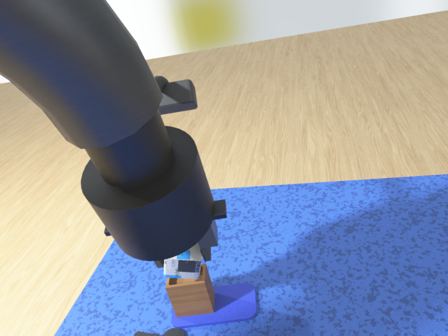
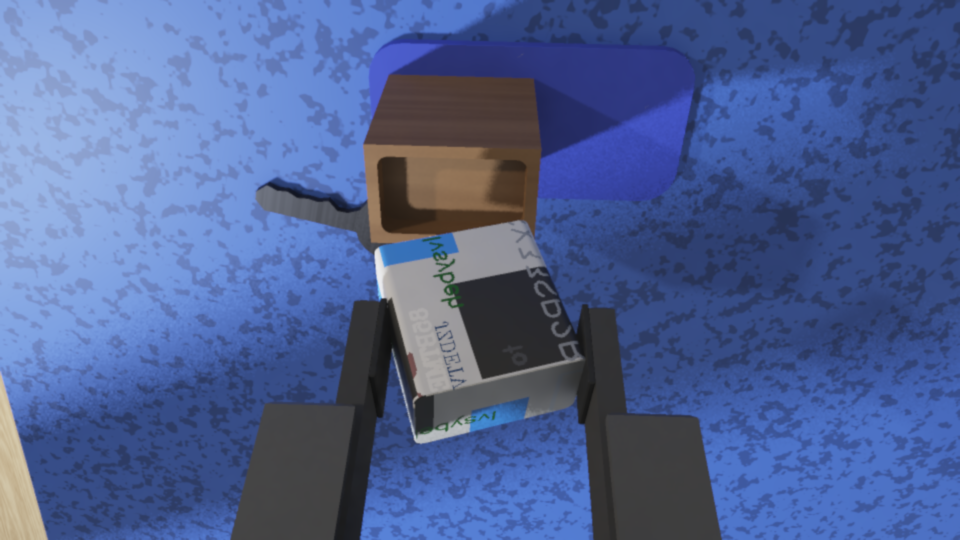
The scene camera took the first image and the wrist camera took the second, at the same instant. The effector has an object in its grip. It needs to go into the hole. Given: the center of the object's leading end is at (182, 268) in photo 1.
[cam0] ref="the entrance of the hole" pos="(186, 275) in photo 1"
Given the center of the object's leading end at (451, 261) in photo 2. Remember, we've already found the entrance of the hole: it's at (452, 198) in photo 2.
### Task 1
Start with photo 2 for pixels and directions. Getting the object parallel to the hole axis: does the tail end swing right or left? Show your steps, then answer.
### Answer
Leading end at (451, 261)
30 mm back along its center line: (493, 382)
If it were straight, that would be at (442, 357)
The difference has a component of 54.8 px right
At about 5.48 px/mm, that's 54.8 / 5.48 = 10.0 mm
Its tail end leans asin(10.0 / 30) = 19° that way, so its leading end points left
Answer: Left

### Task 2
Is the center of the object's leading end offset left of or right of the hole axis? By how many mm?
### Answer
Right, 1.4 mm

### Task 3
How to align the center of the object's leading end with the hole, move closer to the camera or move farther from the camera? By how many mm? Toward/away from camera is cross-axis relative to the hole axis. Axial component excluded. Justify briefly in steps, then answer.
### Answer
Photo 2: leading end at (451, 261), hole at (452, 198)
Photo 1: leading end at (182, 268), hole at (186, 275)
Let g be the gap along the axis, d the offset away from photo 2's camera, and s the offset to the right in photo 2
s ≈ 1.4 mm
In photo 2 it looks 13.3 mm out along the axis: 0.49 g + 0.87 d - 0.01 s = 13.3
In photo 1 it looks 6.8 mm out along the axis: 0.73 g - 0.62 d - 0.28 s = 6.8
Solving: g = 15.5 mm, d = 6.6 mm
Answer: Closer, 6.6 mm

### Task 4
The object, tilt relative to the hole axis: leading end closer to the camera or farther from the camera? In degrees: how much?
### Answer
Closer, 16°
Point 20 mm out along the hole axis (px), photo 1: (180, 260)
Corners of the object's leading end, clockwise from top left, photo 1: (165, 258), (199, 260), (198, 279), (163, 277)
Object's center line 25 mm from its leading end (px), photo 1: (183, 255)
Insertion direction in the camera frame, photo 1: [0.19, 0.85, 0.49]
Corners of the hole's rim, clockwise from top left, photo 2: (376, 156), (528, 160), (522, 237), (381, 233)
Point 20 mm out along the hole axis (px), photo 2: (446, 247)
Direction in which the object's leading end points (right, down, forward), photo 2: [-0.28, -0.77, 0.57]
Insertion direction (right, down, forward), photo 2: [0.03, -0.58, 0.81]
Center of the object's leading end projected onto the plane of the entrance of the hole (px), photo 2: (455, 223)
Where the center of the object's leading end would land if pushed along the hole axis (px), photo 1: (186, 280)

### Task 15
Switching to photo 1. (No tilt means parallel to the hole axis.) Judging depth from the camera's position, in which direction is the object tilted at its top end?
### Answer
Toward the camera's position

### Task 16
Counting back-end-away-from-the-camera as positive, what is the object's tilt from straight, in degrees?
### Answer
-22 degrees
